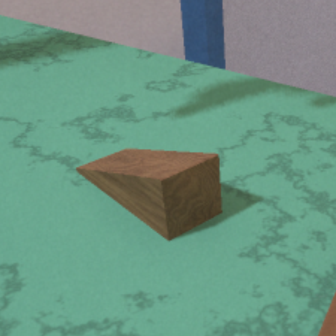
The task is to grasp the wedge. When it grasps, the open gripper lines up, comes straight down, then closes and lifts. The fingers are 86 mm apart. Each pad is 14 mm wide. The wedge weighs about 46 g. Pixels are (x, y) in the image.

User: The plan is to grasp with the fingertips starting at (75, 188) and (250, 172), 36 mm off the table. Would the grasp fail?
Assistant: Yes.
